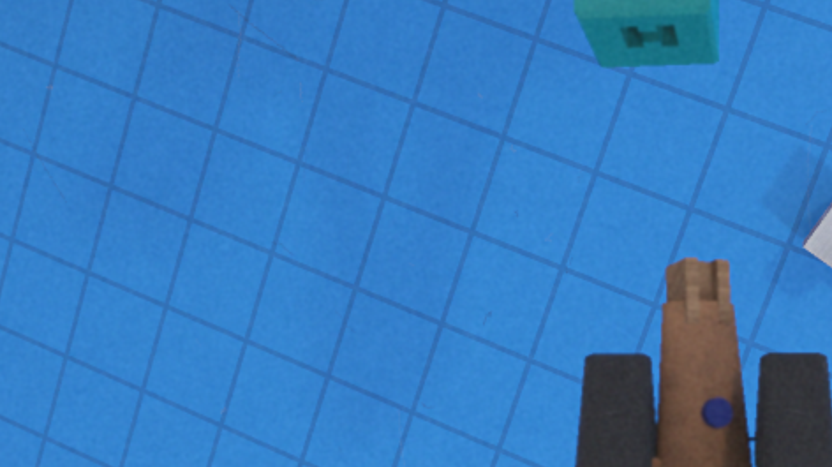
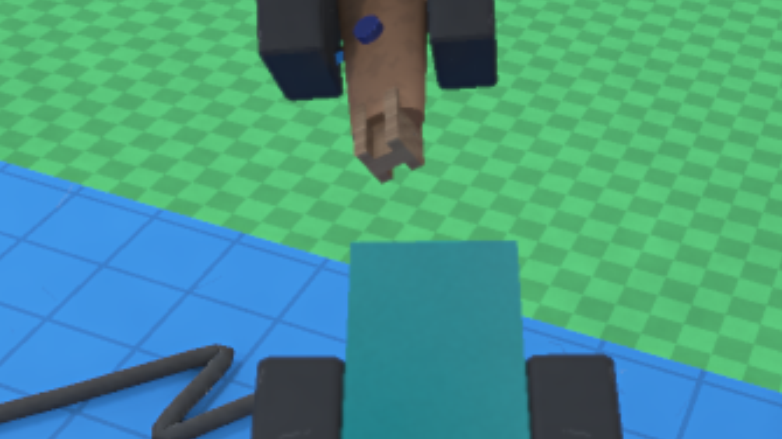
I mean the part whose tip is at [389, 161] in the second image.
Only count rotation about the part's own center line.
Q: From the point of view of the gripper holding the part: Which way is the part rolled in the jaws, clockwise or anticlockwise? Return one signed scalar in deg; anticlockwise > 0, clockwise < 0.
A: -26
